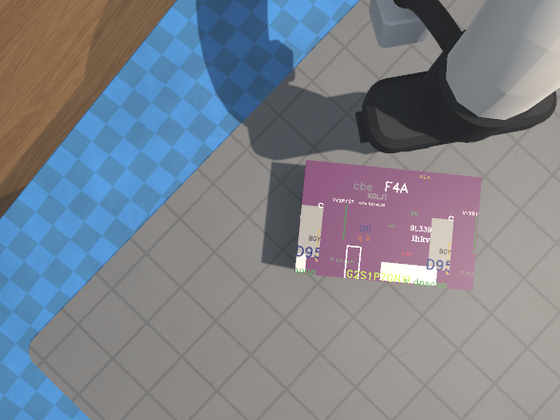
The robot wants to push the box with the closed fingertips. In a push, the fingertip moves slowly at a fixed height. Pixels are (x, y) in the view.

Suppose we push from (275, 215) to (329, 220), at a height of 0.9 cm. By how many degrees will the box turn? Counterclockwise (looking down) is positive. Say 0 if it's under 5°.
0
